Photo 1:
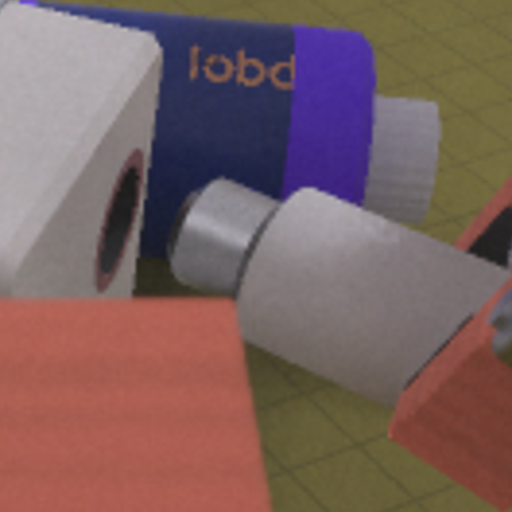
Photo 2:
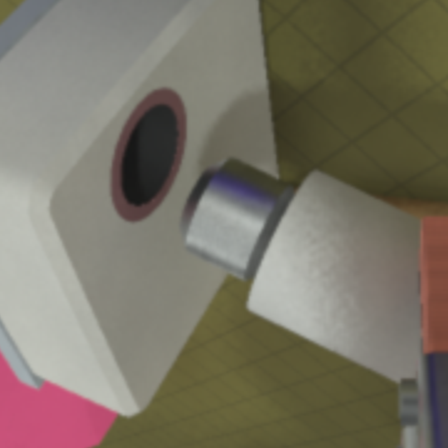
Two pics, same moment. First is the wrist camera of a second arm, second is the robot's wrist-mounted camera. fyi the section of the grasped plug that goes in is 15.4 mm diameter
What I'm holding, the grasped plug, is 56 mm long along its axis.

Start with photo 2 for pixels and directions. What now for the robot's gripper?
Swing the grasped plug's back end 8° up in the image and 12° toward the camera, pivoting on its tip. Shift the grasped plug 3.9 mm up in the image and 0.8 mm away from the camera. Then slide it straight in.
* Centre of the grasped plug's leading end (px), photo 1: (188, 223)
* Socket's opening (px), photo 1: (119, 220)
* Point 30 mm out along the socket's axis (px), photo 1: (329, 276)
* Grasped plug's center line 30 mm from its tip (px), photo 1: (386, 312)
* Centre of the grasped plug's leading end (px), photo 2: (197, 198)
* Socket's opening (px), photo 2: (150, 155)
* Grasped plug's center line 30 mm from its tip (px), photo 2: (383, 288)
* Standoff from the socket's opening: 10.1 mm
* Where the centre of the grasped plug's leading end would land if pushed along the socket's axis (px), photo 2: (140, 179)
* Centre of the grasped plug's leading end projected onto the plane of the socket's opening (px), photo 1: (118, 205)

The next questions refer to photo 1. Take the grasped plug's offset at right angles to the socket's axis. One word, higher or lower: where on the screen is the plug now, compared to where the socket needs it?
higher

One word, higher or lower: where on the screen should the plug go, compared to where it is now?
lower
